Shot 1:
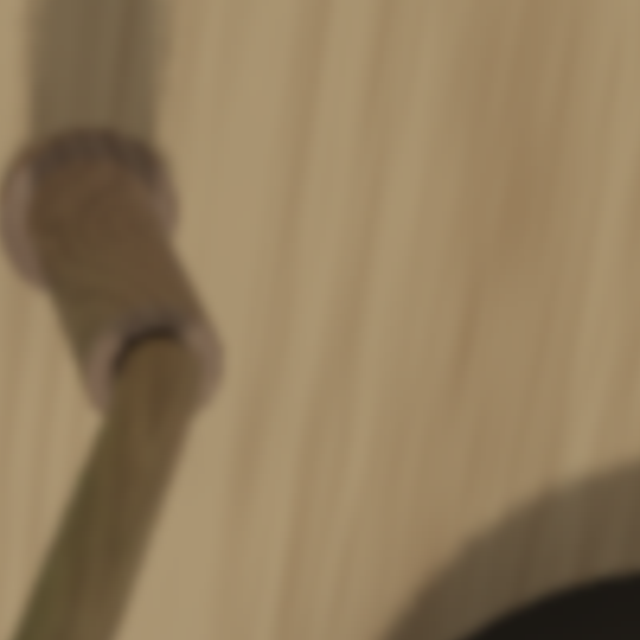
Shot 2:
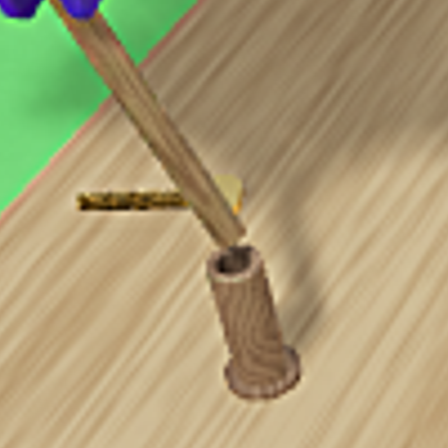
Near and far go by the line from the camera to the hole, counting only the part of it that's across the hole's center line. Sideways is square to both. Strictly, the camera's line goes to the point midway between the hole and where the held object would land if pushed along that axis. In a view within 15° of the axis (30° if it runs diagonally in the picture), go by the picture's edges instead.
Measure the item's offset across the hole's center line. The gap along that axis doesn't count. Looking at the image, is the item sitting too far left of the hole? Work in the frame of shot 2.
No

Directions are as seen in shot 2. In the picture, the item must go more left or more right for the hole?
More left

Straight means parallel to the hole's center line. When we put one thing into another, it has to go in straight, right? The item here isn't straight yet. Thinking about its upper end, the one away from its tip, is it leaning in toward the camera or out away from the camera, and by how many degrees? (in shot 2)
Out away from the camera, 12 degrees.

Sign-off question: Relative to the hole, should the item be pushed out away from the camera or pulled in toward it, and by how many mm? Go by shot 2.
In toward the camera, 1.4 mm

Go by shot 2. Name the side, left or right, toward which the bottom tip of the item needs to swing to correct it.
left
